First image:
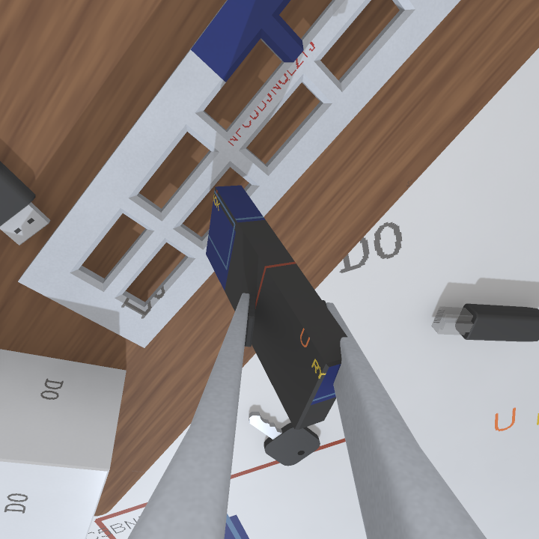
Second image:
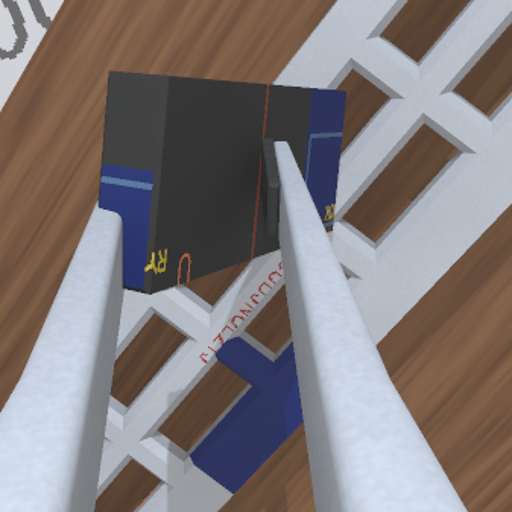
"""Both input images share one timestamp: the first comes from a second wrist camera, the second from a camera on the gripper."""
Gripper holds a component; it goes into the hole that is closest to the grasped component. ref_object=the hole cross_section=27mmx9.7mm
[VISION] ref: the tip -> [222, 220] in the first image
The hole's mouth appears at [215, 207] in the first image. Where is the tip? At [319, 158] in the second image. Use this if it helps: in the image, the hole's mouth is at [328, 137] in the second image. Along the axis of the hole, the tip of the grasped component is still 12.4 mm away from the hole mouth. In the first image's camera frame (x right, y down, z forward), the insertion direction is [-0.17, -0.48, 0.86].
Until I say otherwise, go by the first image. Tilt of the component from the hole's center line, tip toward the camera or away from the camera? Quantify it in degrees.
Toward, 17 degrees
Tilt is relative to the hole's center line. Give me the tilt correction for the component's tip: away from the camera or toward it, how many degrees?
Away from the camera, 17°
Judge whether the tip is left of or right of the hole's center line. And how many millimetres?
Right, 1 mm
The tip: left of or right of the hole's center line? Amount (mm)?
Right, 1 mm
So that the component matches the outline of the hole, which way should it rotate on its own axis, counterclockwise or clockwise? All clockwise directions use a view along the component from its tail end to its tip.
Clockwise
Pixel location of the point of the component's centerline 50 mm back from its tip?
[292, 340]
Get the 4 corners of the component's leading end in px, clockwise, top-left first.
[216, 187], [238, 186], [227, 248], [207, 251]
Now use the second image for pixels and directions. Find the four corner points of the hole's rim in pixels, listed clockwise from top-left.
[352, 70], [392, 100], [306, 201], [268, 173]
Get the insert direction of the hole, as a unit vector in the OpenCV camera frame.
[0.19, -0.27, 0.94]
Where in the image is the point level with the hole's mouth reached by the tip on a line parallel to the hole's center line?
[323, 139]
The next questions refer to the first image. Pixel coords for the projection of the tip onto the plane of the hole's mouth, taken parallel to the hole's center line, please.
[219, 206]
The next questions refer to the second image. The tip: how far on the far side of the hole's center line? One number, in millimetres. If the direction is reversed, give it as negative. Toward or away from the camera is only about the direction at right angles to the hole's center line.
1
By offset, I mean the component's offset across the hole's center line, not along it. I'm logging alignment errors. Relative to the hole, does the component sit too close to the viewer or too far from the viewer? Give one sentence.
It sits too far from the viewer.
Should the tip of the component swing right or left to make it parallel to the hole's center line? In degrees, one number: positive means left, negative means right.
19
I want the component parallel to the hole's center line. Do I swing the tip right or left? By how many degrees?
Left, 19 degrees
